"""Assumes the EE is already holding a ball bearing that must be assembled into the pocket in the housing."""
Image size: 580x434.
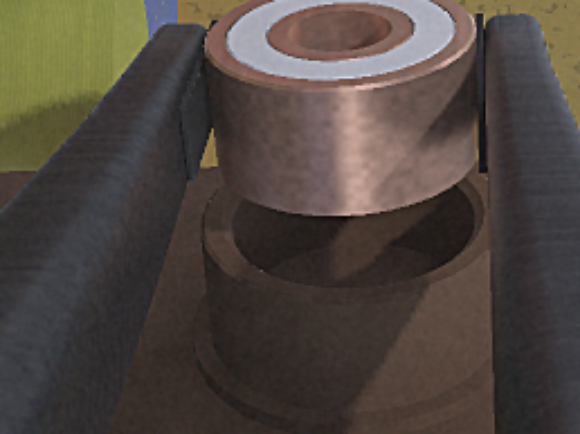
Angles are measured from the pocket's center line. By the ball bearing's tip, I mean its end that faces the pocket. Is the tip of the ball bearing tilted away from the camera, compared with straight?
No
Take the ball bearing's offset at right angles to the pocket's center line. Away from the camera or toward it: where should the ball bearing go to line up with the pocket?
Away from it
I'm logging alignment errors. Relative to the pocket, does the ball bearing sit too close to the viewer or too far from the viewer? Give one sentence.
It sits too close to the viewer.
